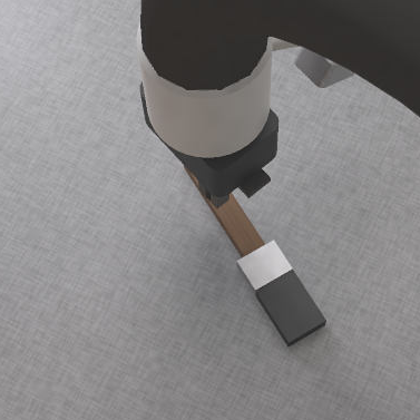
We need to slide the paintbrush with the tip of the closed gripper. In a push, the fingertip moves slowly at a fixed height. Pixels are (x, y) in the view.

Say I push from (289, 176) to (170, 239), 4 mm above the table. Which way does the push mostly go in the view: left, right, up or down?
left

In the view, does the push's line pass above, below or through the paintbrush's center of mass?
Above it

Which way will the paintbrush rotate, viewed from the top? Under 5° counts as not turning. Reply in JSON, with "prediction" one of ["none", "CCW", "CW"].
{"prediction": "CCW"}
